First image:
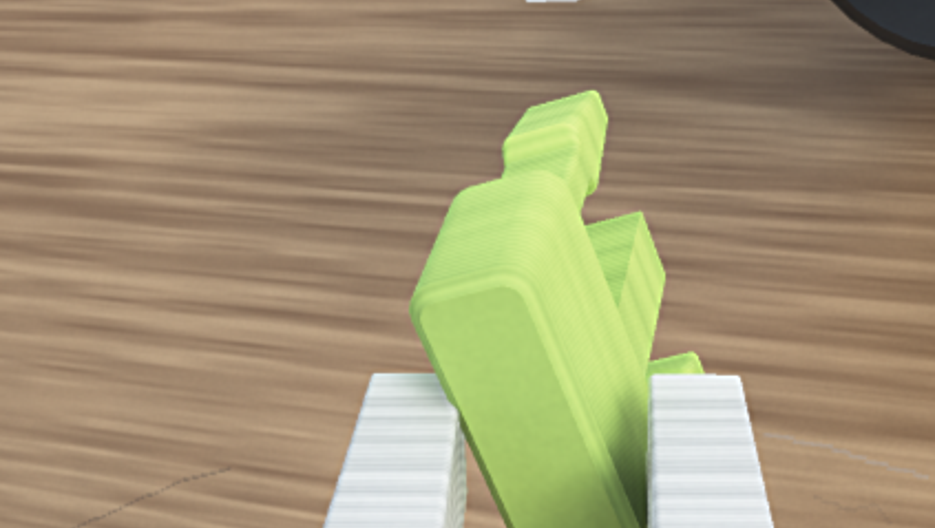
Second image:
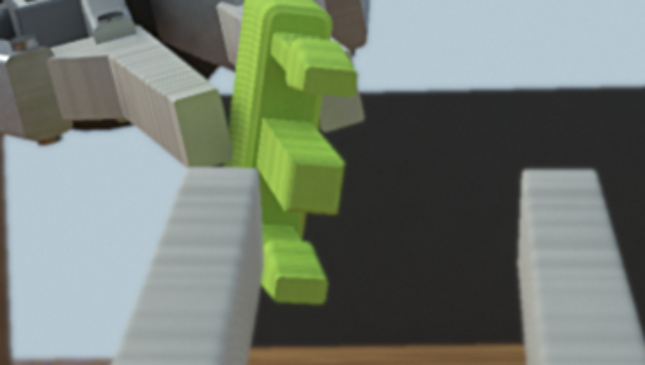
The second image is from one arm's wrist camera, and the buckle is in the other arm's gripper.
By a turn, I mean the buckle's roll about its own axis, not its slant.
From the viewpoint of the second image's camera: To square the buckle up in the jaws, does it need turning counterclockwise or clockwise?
counterclockwise
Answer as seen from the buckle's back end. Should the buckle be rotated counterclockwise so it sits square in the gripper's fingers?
no
